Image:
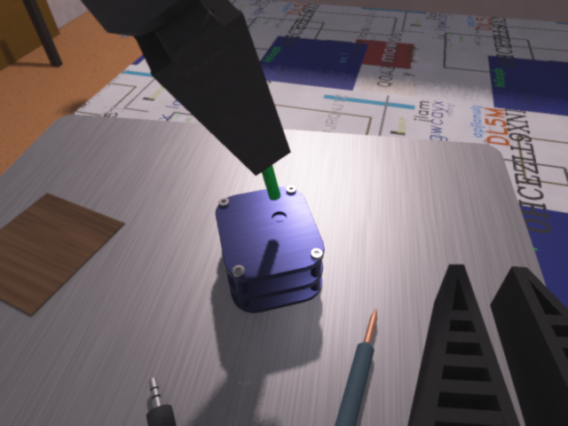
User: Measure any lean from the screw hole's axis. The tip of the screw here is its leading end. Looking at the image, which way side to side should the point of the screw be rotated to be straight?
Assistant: Left

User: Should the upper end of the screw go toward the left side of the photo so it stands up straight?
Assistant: No

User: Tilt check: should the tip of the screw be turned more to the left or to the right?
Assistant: left

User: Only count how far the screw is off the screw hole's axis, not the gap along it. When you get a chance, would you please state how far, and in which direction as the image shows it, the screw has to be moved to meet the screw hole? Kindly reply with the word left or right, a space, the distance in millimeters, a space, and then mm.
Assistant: right 1.5 mm
